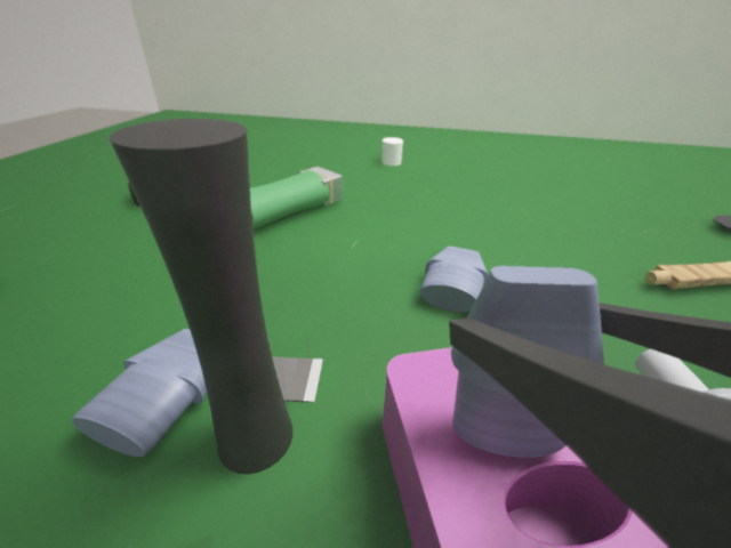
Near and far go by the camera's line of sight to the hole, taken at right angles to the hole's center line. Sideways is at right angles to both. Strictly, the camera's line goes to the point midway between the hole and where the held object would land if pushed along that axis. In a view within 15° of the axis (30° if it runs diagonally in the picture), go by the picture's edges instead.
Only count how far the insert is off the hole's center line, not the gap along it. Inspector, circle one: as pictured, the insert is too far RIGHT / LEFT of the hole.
Left
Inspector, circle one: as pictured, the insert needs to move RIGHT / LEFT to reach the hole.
Right
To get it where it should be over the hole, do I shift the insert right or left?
right
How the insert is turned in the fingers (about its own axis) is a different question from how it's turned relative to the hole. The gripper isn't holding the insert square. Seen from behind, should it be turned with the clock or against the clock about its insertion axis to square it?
It should be turned against the clock.
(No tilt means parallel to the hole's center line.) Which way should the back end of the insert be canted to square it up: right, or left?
It should be canted right.
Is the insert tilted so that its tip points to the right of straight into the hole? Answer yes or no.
yes
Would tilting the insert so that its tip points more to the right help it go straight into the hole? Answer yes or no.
no
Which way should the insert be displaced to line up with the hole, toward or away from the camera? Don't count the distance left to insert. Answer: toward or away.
toward
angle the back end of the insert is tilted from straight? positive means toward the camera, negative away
-5°
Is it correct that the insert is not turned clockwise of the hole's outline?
No
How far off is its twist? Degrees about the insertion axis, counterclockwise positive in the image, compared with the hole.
-17
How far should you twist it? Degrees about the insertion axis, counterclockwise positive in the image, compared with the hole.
+17
